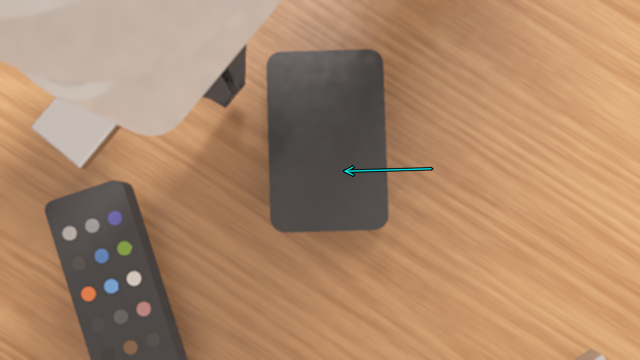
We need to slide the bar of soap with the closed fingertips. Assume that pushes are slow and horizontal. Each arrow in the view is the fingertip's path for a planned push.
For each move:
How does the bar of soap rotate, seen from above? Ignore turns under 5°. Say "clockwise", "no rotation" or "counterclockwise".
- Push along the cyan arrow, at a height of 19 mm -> clockwise
